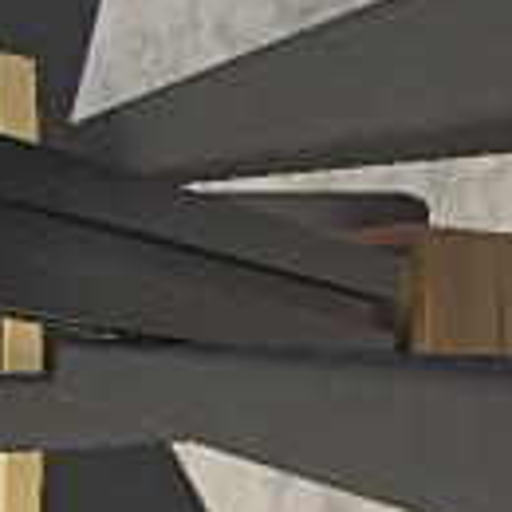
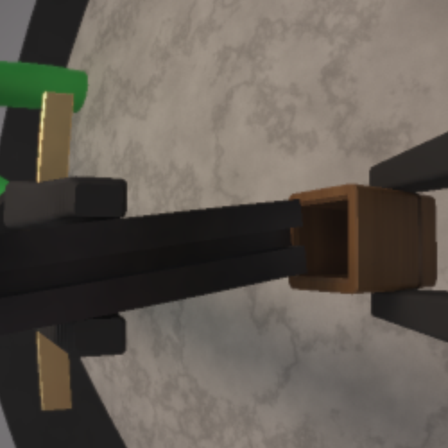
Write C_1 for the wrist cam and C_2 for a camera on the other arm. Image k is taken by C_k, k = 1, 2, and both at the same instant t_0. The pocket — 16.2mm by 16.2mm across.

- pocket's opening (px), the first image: (361, 311)
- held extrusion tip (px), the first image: (352, 316)
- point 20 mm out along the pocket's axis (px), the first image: (270, 311)
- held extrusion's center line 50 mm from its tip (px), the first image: (60, 247)
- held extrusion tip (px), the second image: (281, 236)
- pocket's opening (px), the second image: (319, 239)
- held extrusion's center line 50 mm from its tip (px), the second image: (40, 274)
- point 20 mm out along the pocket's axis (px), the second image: (241, 237)
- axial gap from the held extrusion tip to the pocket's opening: 7.4 mm
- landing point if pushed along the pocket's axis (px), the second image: (308, 236)
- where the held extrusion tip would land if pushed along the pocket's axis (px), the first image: (383, 316)
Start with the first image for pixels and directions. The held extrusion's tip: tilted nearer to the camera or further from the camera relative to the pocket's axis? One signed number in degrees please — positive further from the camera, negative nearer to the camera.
1
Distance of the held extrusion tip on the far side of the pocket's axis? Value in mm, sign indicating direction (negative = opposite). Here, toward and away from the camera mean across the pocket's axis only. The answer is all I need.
-3.8
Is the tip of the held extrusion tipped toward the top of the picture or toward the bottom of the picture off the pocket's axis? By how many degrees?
down, 8°
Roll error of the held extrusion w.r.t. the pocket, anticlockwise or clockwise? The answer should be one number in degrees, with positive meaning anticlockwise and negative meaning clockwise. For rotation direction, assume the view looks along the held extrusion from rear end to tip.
-2
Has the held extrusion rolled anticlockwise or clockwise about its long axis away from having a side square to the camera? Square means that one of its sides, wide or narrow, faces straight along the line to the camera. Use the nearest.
anticlockwise
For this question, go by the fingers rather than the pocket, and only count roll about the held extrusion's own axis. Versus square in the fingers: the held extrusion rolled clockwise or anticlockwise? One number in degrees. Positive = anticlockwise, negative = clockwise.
0
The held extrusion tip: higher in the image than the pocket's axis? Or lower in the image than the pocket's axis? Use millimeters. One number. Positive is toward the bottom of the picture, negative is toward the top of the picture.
0.8
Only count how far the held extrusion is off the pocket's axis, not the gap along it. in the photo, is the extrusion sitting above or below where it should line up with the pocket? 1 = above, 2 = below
2
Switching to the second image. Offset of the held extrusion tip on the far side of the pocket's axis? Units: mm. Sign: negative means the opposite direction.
3.8
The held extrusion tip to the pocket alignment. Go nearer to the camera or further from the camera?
nearer
